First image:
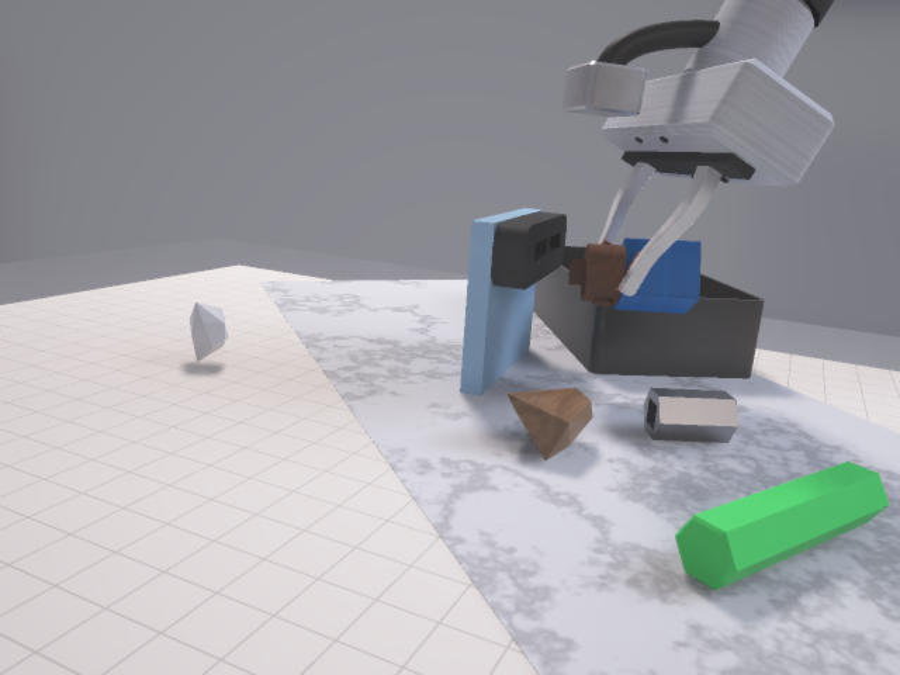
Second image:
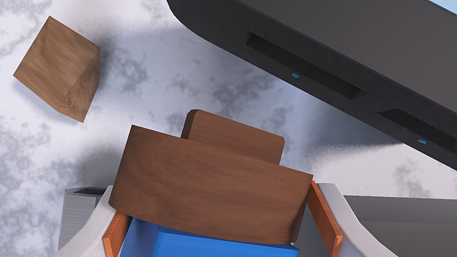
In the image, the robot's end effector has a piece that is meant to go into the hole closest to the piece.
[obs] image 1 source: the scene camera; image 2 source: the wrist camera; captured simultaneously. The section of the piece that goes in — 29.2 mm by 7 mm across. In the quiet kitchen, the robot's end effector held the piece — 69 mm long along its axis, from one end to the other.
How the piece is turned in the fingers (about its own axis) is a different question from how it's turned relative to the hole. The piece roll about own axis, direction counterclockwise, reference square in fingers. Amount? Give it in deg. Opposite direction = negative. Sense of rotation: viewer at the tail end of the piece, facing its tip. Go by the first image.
-25
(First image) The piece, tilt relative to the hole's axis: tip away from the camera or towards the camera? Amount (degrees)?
12 deg towards
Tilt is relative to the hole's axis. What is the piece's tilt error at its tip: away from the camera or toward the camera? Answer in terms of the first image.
The tip is off by 12° toward the camera.
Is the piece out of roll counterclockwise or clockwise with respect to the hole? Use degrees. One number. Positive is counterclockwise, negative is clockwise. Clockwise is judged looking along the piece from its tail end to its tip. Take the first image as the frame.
-25
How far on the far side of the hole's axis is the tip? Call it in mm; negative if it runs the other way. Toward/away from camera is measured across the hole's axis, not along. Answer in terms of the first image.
-6.1
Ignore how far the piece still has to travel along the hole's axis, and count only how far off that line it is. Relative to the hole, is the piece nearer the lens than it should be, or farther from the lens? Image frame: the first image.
Nearer
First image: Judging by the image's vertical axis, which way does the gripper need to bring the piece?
Up
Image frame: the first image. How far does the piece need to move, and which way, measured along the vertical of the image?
11.3 mm toward the top
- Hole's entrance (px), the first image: (541, 249)
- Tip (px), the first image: (569, 272)
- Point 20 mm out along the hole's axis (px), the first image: (574, 252)
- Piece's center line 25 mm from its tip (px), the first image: (613, 274)
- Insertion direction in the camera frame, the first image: [-0.94, -0.14, 0.30]
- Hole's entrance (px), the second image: (303, 67)
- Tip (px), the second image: (239, 123)
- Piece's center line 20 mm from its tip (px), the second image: (220, 191)
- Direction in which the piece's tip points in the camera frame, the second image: [0.27, -0.96, 0.08]
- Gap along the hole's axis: 19.6 mm
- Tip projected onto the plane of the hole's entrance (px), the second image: (270, 64)
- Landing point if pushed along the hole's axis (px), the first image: (536, 268)
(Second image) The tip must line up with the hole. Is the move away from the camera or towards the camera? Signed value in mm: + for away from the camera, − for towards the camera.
-9.8
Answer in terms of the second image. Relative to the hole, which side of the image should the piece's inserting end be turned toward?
Right
